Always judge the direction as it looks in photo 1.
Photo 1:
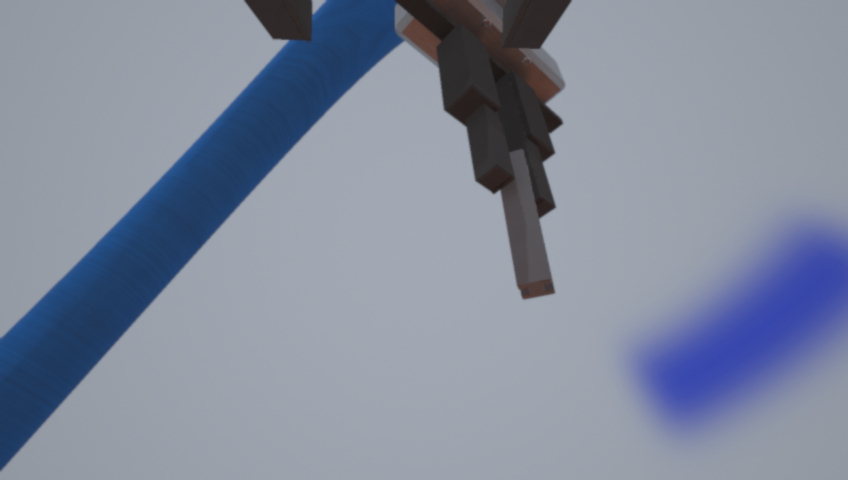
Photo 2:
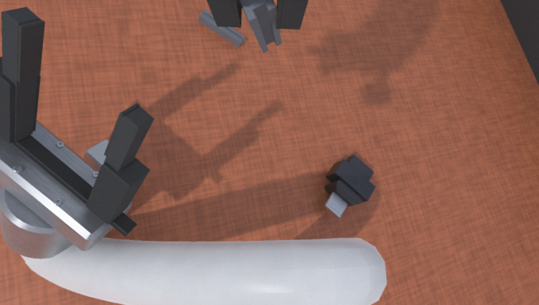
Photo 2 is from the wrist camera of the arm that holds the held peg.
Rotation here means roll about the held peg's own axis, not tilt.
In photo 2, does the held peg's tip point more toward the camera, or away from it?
Away
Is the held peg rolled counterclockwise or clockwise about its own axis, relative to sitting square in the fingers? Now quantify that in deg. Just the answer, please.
28° clockwise
